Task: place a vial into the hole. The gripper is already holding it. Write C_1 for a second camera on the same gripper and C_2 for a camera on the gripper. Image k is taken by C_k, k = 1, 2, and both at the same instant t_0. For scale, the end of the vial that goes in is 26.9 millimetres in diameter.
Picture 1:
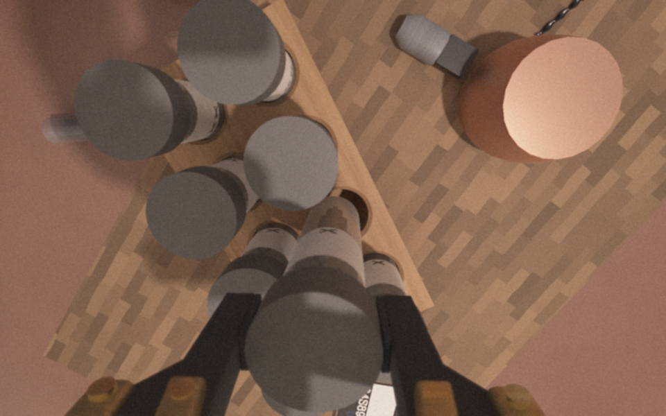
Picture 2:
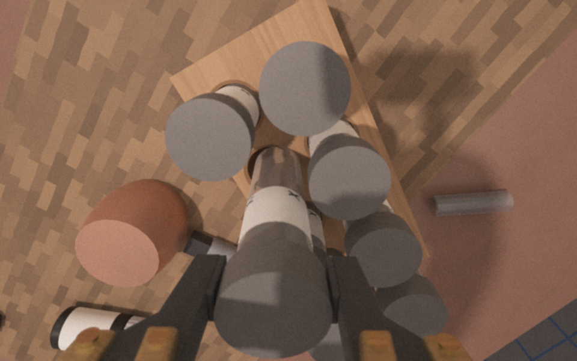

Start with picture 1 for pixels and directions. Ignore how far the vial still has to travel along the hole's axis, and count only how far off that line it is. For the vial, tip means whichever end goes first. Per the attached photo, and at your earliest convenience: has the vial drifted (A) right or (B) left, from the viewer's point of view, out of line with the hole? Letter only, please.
B
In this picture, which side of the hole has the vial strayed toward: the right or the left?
It has strayed toward the left.
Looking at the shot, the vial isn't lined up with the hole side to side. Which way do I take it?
Right
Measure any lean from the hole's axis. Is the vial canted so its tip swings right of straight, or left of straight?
Right
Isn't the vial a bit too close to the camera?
No
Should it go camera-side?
Yes.
